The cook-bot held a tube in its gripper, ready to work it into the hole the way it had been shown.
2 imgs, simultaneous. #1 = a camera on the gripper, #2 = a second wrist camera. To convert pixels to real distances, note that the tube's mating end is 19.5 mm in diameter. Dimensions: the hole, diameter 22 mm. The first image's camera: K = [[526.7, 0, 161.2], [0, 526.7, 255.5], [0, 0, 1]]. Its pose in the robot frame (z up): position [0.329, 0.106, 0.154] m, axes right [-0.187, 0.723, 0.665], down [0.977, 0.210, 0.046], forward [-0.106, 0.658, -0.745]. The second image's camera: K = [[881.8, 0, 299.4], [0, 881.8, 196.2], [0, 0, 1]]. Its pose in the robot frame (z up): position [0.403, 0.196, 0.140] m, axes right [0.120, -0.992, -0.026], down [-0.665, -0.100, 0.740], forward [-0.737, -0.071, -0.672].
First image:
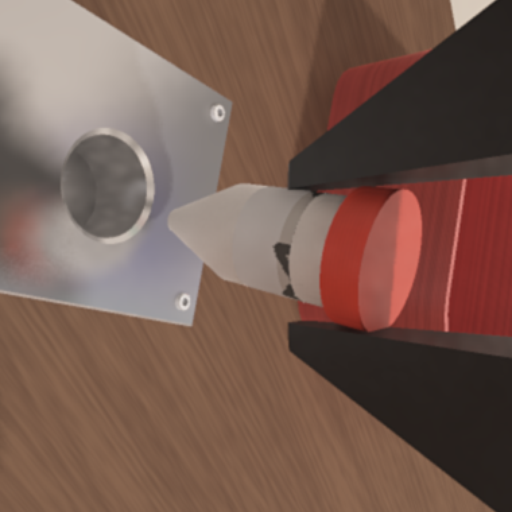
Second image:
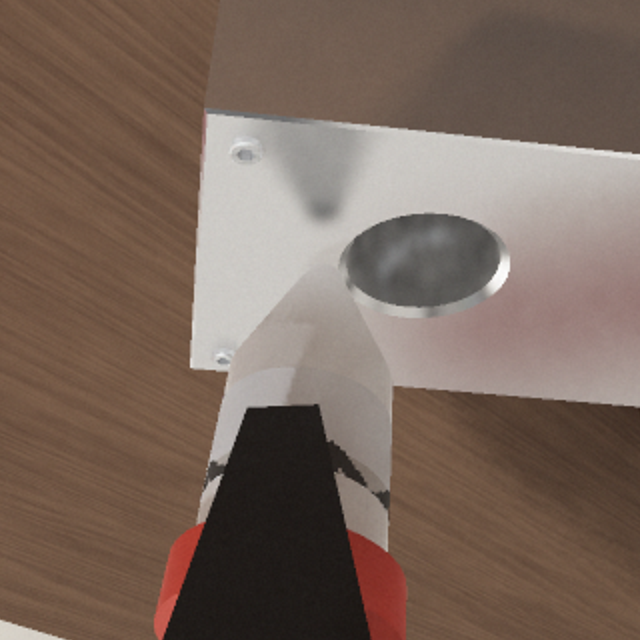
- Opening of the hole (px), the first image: x=110, y=186
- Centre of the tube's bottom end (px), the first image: x=175, y=220
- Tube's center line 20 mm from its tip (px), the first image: x=248, y=234
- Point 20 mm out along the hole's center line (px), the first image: x=175, y=180
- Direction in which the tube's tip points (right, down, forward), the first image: [-0.70, -0.19, 0.69]
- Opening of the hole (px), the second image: x=423, y=269
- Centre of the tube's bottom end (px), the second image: x=323, y=276
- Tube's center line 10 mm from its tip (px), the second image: x=316, y=332
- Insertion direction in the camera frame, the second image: [0.03, -0.74, 0.67]
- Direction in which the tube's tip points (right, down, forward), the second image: [0.11, -0.64, 0.76]
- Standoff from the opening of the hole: 5.6 mm
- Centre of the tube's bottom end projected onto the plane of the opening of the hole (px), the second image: x=323, y=243
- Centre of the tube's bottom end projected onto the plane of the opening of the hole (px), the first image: x=158, y=220
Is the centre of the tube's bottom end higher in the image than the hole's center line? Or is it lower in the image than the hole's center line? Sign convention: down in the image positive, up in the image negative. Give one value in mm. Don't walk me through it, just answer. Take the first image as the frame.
7.9
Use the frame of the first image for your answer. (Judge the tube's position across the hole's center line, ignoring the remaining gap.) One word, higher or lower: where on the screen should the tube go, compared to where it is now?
higher
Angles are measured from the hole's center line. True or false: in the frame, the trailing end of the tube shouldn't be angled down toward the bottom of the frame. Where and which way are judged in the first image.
True
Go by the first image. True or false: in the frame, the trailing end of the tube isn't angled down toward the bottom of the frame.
False
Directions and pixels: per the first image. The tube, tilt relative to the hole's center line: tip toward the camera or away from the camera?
Toward
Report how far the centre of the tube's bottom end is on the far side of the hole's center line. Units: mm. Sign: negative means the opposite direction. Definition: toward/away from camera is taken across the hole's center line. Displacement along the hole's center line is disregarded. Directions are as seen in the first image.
13.0
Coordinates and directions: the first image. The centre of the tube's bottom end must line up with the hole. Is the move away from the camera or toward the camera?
Toward
